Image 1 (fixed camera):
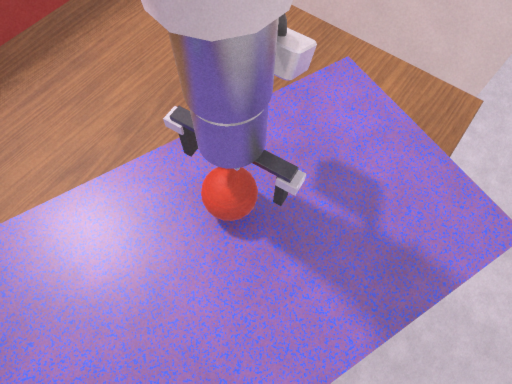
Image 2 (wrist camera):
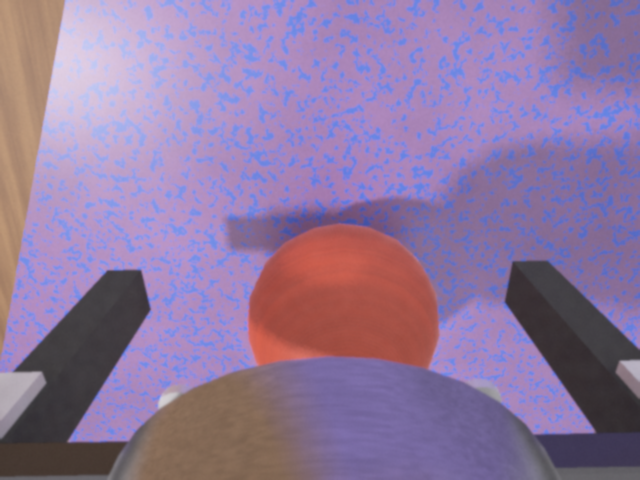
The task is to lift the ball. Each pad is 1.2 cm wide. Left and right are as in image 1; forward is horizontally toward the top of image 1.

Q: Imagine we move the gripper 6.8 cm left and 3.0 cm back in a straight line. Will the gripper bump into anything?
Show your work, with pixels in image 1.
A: Path of the gripper's tip: [234, 174] to [159, 202]
Height above the table: 3.4 cm to 3.4 cm
After 2.8 cm, a finger hits the ball at [251, 202].
Answer: Yes.
